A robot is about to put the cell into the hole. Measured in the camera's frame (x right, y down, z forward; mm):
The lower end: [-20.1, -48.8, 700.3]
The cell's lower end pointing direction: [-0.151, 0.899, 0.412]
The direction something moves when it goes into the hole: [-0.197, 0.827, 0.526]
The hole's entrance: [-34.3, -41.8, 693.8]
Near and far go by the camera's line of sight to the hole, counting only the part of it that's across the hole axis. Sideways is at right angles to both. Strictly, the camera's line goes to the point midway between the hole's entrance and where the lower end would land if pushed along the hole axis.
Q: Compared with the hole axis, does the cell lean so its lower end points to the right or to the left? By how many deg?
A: 3° right
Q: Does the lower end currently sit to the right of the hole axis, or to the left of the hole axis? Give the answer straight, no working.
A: right
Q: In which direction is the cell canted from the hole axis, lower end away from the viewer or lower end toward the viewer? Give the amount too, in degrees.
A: 8° toward
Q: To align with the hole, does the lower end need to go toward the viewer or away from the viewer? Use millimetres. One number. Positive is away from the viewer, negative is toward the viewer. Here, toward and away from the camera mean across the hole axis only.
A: -10
